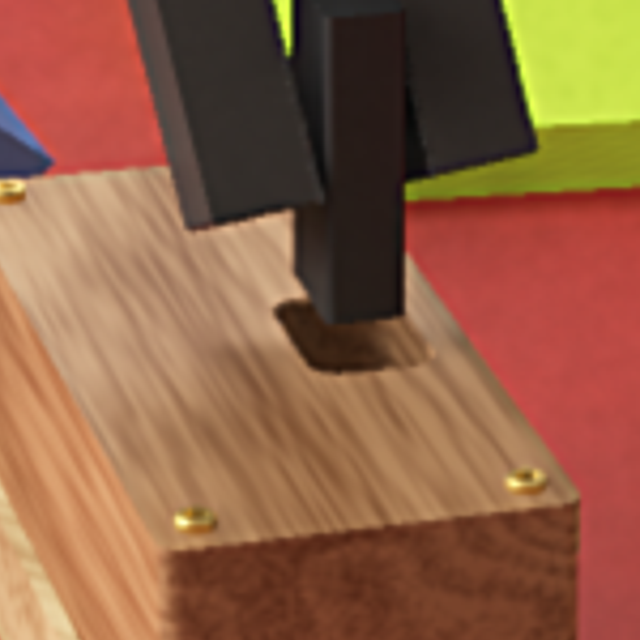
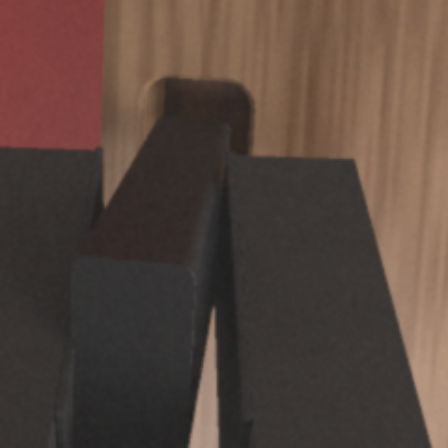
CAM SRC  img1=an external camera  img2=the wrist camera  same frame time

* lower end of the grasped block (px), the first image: (348, 294)
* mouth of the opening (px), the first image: (352, 332)
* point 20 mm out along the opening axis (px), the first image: (351, 179)
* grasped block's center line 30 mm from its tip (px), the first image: (346, 62)
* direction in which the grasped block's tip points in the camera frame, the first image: [-0.07, 0.87, 0.49]
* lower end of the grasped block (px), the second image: (190, 181)
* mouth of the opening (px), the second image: (193, 159)
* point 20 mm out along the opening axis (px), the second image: (172, 220)
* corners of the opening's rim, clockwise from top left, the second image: (143, 76), (252, 84), (243, 241), (137, 231)
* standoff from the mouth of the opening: 4.4 mm
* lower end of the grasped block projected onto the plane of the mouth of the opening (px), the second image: (193, 169)
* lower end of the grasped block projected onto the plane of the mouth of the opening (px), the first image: (348, 327)
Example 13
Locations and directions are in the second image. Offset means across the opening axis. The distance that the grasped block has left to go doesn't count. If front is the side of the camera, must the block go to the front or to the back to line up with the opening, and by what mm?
To the front, 1.4 mm.
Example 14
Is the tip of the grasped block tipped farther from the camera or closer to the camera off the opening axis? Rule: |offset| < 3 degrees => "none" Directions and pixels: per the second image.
none
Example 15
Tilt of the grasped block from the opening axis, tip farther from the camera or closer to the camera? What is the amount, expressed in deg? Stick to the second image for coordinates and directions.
0 degrees
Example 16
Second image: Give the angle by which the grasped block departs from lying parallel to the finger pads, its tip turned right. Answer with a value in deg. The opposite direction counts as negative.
8
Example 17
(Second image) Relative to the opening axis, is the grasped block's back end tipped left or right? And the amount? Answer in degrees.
0 degrees
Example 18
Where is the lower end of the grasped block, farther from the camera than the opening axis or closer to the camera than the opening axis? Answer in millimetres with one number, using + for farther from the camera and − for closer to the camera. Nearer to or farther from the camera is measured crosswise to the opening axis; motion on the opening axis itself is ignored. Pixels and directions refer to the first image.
1.4
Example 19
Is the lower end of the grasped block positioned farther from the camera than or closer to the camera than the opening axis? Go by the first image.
farther
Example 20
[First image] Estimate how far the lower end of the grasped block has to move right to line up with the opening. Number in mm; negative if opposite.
0.5
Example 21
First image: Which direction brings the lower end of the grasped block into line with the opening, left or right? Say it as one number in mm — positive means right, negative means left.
0.5
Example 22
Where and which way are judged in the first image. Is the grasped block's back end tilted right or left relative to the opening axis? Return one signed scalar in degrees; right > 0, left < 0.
0
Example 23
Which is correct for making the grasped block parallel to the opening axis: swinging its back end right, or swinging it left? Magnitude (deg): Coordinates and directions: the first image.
0 degrees
